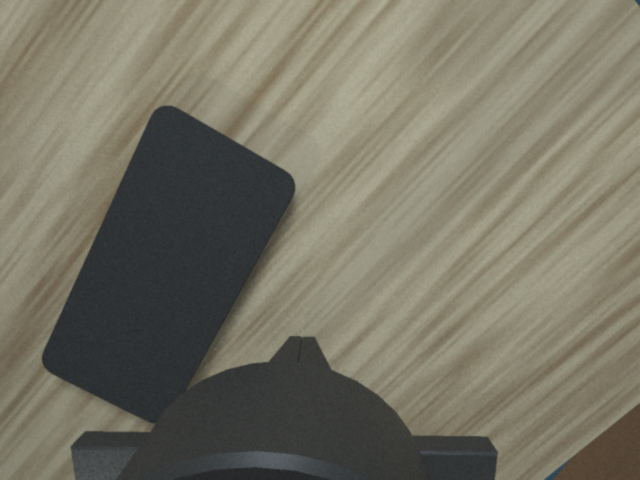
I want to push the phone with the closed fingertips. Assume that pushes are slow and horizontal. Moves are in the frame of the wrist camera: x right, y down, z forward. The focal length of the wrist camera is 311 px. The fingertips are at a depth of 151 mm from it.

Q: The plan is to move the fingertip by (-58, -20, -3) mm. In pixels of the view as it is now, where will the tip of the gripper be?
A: (181, 305)

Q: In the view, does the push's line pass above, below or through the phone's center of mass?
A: Below it

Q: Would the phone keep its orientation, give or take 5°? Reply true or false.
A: false
